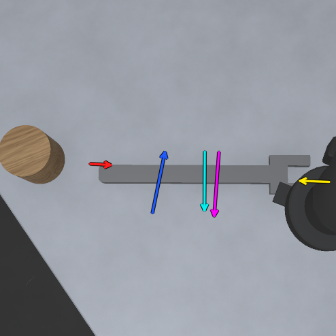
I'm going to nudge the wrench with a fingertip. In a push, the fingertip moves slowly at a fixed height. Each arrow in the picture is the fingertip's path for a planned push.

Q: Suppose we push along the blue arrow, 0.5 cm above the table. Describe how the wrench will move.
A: It slides, and turns clockwise by about 20° (seen from above).
